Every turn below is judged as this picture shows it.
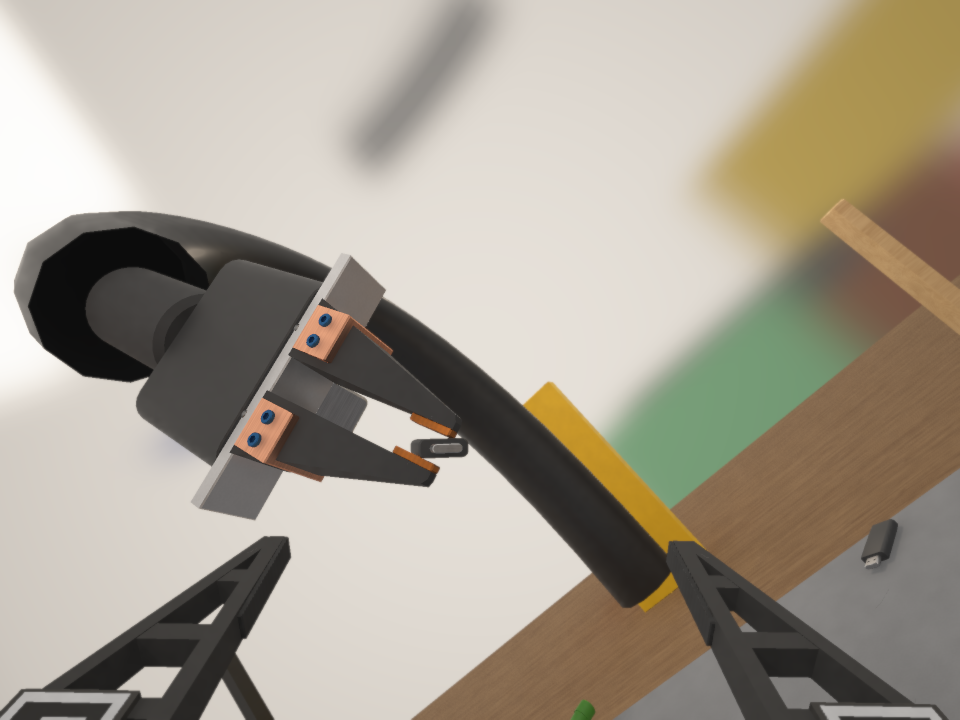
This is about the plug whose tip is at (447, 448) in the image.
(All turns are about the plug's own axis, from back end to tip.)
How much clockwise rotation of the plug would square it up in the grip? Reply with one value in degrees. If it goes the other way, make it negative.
+28
